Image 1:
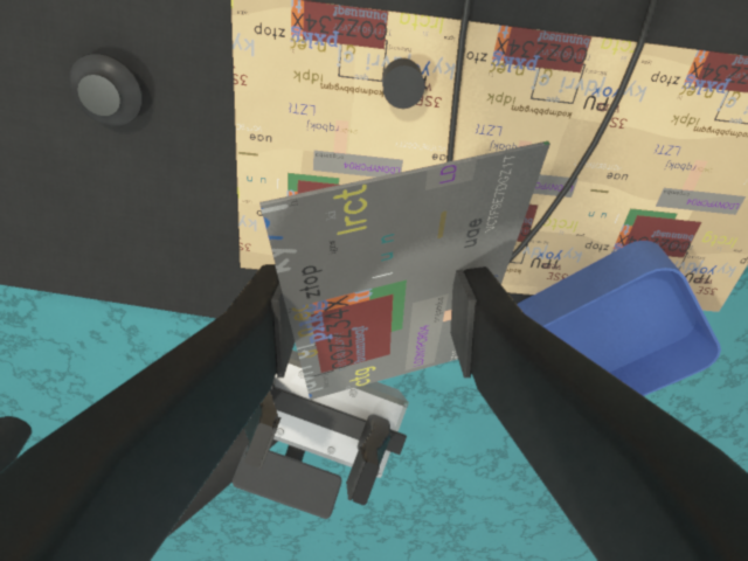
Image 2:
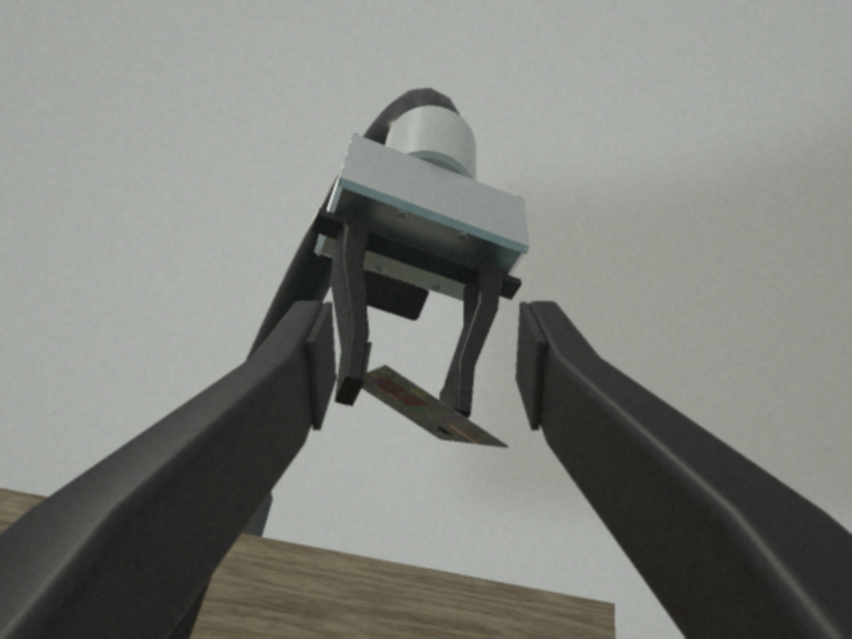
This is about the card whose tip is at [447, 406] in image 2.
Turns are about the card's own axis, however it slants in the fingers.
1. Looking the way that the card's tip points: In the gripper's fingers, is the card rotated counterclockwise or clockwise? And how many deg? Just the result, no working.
counterclockwise, 17°

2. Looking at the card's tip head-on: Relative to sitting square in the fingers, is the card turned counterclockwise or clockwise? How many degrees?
clockwise, 17°

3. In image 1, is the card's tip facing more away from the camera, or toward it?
away
